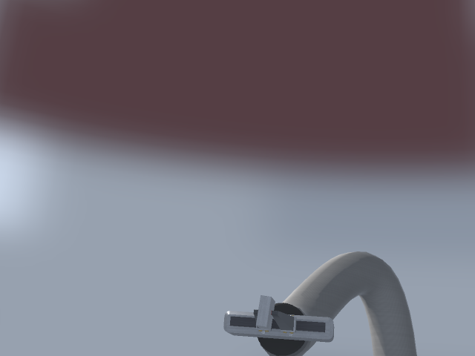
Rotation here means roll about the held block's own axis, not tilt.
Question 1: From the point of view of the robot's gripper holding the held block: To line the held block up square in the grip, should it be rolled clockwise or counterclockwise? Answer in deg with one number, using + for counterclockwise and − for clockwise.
-5.5
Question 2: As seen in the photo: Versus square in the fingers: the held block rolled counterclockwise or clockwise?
Clockwise
